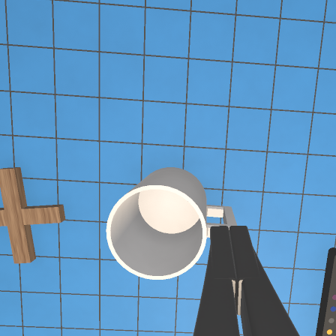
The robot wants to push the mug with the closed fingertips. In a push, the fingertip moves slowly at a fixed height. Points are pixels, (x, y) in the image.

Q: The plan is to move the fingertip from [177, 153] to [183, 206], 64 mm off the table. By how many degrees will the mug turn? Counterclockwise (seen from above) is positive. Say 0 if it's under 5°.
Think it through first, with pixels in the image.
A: In the image, it goes mostly down.
The center of mass is at [172, 213]. Projected to the push's height, it's at [169, 221].
The push's line passes right of the center of mass.
Pushing down, right of the center of mass, turns it clockwise.
Answer: -8
